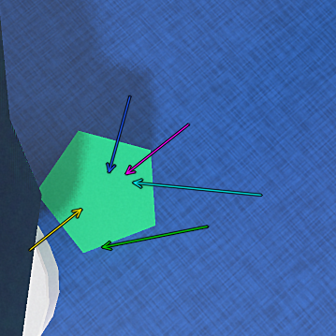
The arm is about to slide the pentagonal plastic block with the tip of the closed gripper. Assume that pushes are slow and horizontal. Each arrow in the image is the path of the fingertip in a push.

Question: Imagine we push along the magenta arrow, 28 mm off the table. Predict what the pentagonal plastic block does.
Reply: It slides along with almost no turn.
